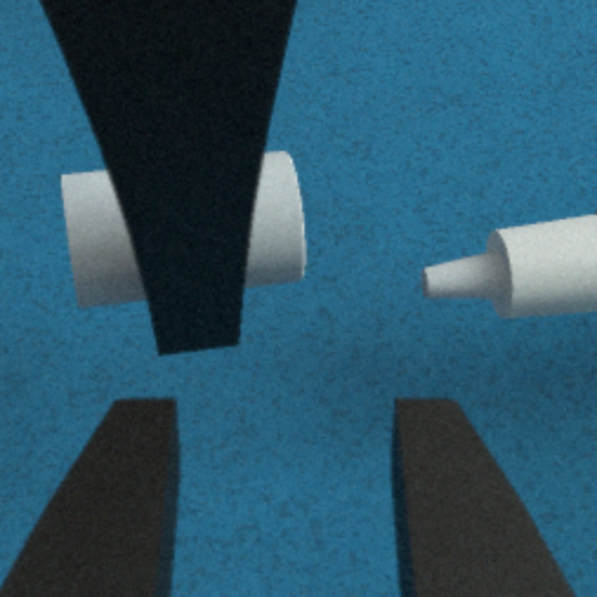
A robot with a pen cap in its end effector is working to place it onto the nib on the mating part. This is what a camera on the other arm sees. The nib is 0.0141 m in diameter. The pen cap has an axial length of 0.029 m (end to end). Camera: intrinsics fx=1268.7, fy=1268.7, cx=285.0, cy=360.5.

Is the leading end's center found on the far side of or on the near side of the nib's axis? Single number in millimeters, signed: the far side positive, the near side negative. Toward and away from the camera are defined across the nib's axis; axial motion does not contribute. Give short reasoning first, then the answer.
Leading end at [293, 216], nib at [424, 283]
Gap along the axis ≈ 19.0 mm
Pushed straight on, it lands at [433, 201]
Its miss has a component of 17.0 px to the near side
Scale that way ≈ 1.71 px/mm
Offset = 17.0 / 1.71 = 9.9 mm
=> -9.9
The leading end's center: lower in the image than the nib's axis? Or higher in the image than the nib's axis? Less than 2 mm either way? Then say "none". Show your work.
Leading end at [293, 216], nib at [424, 283]
Gap along the axis ≈ 19.0 mm
Pushed straight on, it lands at [433, 201]
Its miss has a component of 80.8 px toward the top of the picture
Scale that way ≈ 7.29 px/mm
Offset = 80.8 / 7.29 = 11.1 mm
=> Higher
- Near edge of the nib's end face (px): [428, 283]
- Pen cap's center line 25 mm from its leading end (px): [102, 238]
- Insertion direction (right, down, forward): [0.99, -0.12, 0.11]
